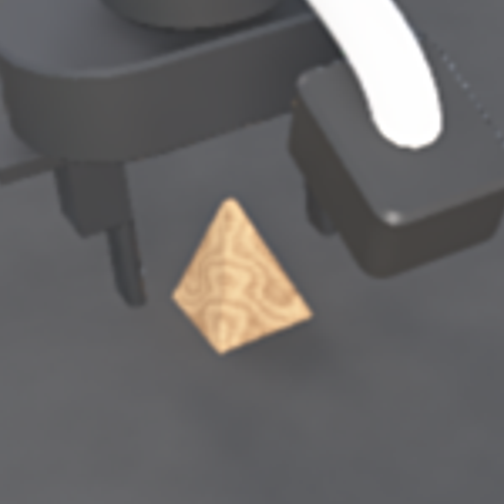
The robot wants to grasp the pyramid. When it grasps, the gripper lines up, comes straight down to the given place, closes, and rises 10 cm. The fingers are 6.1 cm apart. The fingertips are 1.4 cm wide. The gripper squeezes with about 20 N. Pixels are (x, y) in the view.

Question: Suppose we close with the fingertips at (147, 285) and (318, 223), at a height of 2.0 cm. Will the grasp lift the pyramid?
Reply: Yes.
